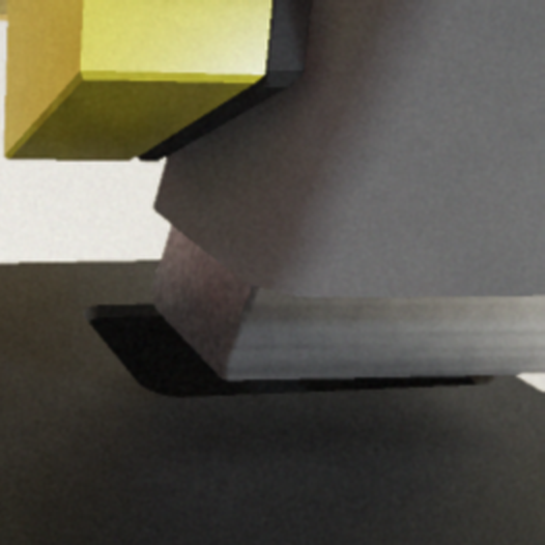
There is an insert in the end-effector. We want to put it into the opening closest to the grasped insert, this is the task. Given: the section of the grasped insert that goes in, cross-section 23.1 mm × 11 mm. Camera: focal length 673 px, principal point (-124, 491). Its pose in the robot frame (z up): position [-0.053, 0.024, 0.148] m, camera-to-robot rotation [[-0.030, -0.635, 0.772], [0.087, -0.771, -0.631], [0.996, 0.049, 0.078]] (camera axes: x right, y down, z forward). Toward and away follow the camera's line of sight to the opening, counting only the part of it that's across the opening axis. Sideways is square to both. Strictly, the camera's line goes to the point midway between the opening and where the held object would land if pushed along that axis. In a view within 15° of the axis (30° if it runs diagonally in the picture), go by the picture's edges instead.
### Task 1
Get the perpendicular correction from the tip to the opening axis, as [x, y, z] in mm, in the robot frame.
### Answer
[5.8, 0.0, -0.4]

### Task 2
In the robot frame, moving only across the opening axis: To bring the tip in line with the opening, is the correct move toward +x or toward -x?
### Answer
+x

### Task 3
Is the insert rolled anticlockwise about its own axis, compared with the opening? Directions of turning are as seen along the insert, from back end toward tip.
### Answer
No

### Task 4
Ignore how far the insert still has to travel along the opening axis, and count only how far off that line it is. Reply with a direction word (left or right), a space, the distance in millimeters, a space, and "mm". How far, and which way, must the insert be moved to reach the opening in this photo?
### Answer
left 3.8 mm

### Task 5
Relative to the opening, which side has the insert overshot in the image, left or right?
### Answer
Right

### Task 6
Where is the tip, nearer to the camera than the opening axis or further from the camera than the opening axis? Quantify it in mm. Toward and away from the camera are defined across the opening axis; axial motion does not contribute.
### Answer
4.4 mm nearer

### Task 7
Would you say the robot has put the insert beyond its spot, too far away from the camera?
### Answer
No

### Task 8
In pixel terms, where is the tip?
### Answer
(342, 337)

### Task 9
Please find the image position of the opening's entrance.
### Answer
(274, 341)

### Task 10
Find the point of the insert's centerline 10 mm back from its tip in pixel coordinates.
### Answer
(423, 178)

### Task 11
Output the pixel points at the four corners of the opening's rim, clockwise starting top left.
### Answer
(86, 309), (367, 301), (492, 378), (156, 392)

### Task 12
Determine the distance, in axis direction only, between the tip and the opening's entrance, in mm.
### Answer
3.2

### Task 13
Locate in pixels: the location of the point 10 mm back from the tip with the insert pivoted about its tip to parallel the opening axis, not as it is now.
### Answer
(423, 178)

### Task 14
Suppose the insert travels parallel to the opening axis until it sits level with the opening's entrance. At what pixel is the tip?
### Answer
(320, 380)
